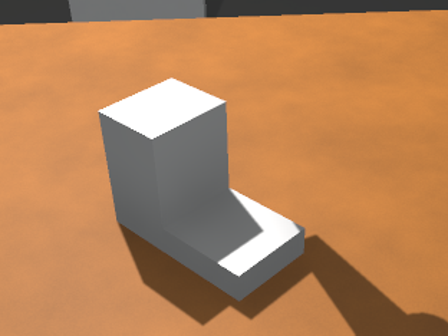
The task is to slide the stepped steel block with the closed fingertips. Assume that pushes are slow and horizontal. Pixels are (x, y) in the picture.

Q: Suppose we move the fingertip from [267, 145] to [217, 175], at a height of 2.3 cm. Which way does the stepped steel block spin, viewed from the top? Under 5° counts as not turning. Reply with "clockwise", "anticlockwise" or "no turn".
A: clockwise
